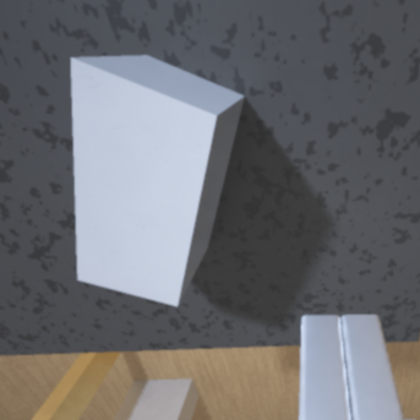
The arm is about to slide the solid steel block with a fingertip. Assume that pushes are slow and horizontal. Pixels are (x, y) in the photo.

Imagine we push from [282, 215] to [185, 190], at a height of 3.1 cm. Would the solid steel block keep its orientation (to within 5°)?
Yes
